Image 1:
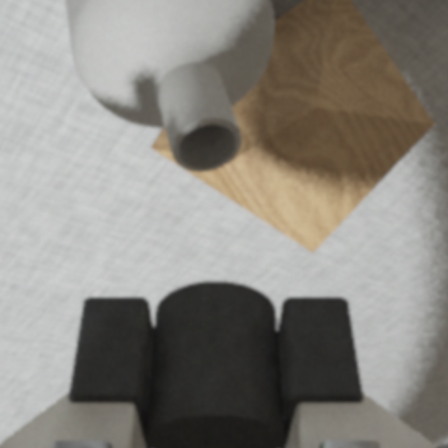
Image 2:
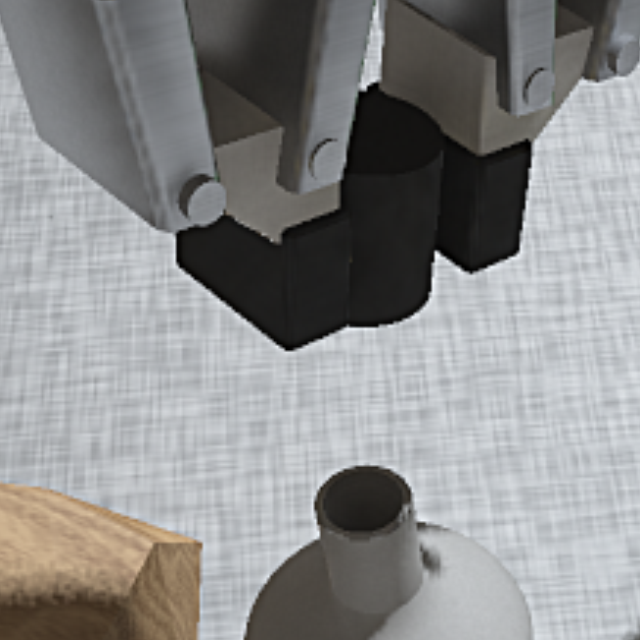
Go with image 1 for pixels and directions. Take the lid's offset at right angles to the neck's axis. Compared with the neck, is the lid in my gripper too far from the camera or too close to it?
It's too far from the camera.

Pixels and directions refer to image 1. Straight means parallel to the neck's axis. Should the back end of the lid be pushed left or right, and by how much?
Right, 12°

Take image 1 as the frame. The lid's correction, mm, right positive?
6.3 mm

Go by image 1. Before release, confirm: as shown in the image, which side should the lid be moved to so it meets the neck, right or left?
Right
